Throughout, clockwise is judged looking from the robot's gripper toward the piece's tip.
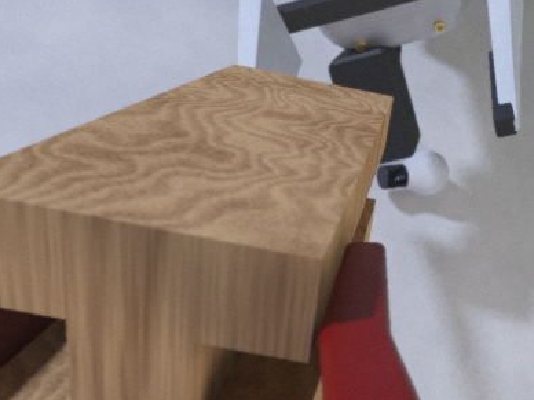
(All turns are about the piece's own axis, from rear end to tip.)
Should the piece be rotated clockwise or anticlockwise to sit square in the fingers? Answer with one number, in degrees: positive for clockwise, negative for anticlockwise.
-11.2
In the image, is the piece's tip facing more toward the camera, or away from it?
away
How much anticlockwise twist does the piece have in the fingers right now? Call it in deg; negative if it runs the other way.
-11.2
